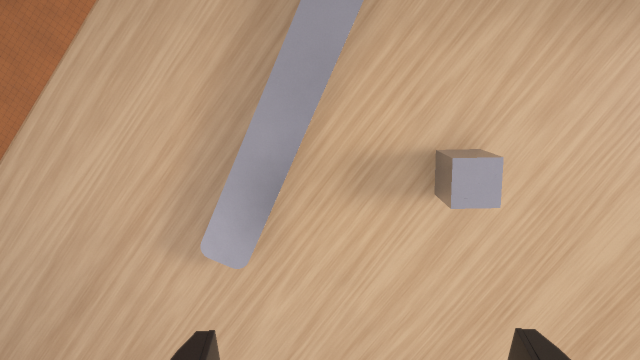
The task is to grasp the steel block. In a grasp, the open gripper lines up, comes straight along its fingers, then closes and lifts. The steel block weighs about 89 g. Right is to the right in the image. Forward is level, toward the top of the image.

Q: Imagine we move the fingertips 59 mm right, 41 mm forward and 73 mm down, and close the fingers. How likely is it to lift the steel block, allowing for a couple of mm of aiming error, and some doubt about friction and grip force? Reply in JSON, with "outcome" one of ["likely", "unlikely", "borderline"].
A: {"outcome": "likely"}
